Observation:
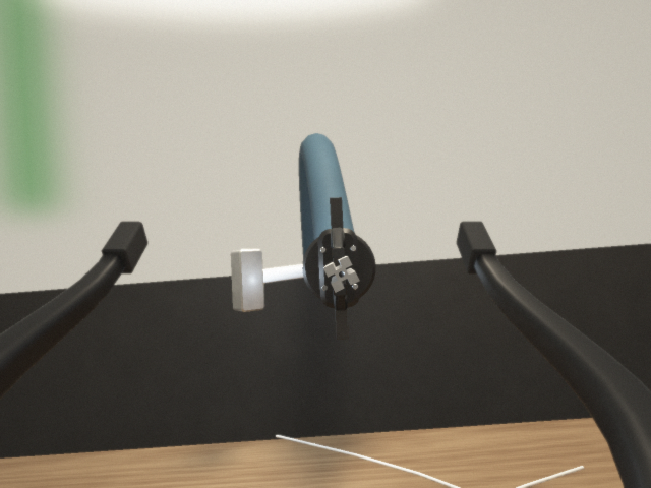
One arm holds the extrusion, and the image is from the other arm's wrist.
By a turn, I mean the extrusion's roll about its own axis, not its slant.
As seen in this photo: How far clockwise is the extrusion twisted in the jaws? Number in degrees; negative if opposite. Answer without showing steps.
-23
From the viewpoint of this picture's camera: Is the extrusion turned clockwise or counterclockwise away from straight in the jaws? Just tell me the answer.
counterclockwise
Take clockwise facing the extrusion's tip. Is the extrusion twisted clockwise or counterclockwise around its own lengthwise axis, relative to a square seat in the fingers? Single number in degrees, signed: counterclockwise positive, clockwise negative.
23
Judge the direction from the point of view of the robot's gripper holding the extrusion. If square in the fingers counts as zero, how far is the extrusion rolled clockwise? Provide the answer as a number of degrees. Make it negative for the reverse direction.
23
